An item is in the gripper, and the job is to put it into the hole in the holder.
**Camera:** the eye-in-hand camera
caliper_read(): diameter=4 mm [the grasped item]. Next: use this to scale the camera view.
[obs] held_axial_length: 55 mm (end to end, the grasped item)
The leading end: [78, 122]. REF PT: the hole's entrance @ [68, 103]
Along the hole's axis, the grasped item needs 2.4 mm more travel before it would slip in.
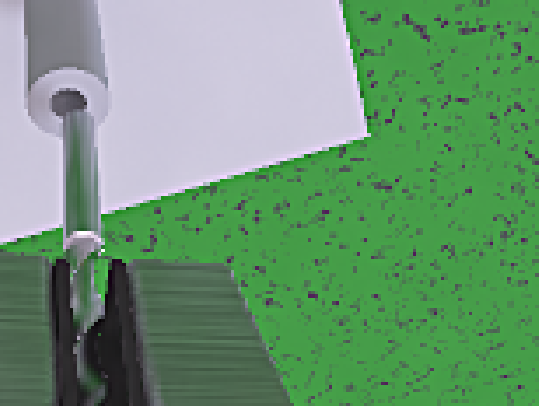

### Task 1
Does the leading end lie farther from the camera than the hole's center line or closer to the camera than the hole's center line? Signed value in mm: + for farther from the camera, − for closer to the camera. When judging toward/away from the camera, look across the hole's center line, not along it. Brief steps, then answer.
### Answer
Leading end at [78, 122], hole at [68, 103]
Gap along the axis ≈ 2.4 mm
Pushed straight in, it lands at [77, 111]
Its miss has a component of 8.3 px farther from the camera
Scale that way ≈ 6.72 px/mm
Offset = 8.3 / 6.72 = 1.2 mm
Final answer: 1.2
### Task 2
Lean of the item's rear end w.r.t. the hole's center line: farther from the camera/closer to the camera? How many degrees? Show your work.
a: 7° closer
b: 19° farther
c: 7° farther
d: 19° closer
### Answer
If it were straight, the item would be seen about 37° from end-on
It's seen about 30° from end-on
Its rear end leans 37 - 30 = 7° closer to the camera, so its leading end points farther from the camera
Final answer: a
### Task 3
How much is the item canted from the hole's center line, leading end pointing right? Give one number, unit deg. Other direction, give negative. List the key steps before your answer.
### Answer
Leading end at [78, 122]
30 mm back along its center line: [85, 282]
If it were straight, that would be at [92, 307]
The difference has a component of 5.8 px left
At about 10.42 px/mm, that's 5.8 / 10.42 = 0.6 mm
Its rear end leans asin(0.6 / 30) = 1° that way, so its leading end points right
Final answer: 1
